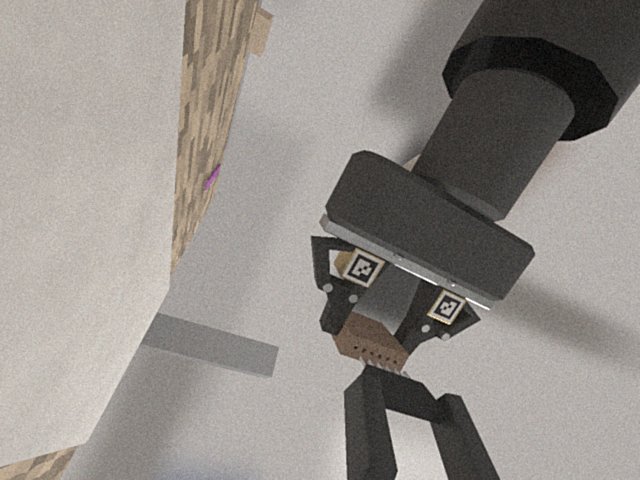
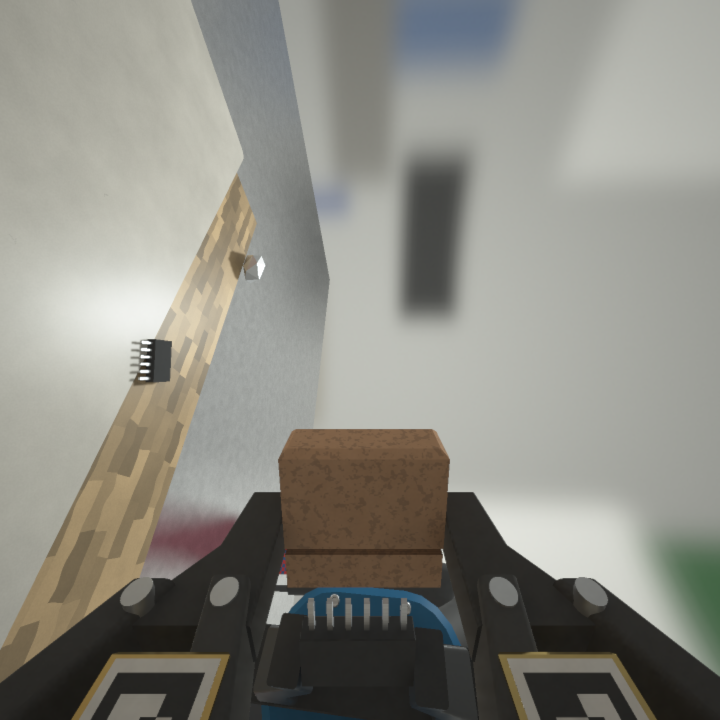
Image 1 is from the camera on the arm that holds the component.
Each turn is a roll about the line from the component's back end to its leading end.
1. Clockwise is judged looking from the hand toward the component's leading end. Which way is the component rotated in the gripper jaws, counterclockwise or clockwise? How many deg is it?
Clockwise, 6°
